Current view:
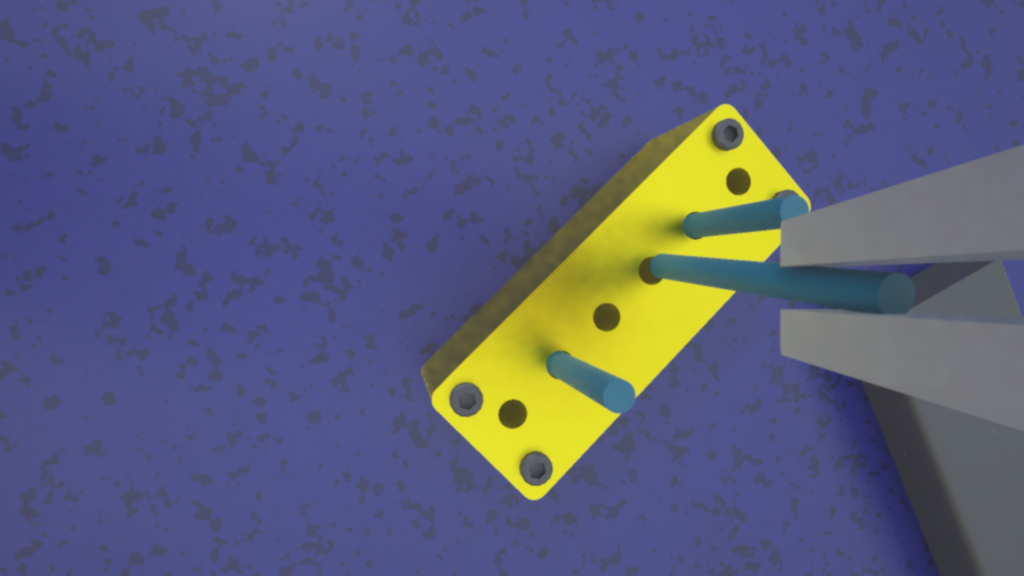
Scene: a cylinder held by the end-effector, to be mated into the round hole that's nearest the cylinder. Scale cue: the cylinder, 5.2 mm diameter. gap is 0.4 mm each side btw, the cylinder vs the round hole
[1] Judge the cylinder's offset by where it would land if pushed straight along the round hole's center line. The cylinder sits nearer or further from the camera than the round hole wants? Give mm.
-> Further, 2.1 mm.
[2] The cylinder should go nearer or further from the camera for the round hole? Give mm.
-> Nearer, 2.1 mm.
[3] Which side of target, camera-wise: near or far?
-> Far.
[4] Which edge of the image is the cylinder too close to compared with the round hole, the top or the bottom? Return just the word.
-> top
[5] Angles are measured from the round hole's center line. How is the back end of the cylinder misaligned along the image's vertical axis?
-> Tilted down
